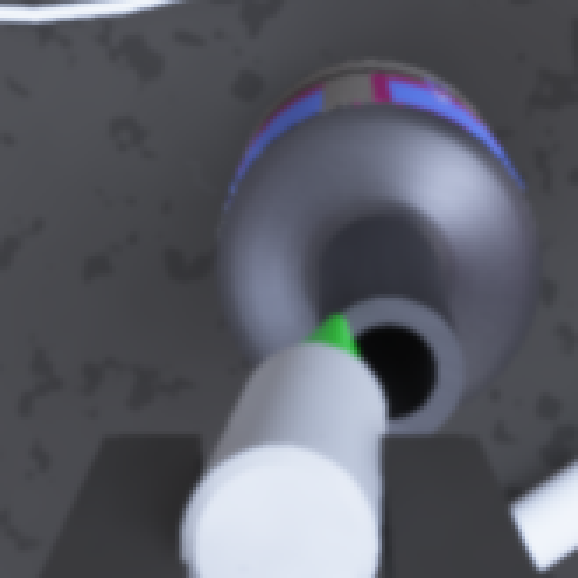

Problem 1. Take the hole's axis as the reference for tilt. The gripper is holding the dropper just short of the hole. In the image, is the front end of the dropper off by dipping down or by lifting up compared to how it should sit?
down
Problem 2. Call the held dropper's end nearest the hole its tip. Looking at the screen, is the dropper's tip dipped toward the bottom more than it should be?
Yes
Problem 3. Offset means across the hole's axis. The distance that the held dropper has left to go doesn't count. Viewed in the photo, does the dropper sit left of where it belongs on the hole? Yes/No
Yes
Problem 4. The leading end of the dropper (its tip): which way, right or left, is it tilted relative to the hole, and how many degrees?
Right, 2.0°
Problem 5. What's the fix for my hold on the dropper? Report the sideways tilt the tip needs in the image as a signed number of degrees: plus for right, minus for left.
-2.0°
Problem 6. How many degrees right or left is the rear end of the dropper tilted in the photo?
2.0° left.
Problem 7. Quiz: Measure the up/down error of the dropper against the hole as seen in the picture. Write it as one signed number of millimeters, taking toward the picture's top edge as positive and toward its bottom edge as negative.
+6.0 mm
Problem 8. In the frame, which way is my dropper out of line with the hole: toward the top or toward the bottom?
top
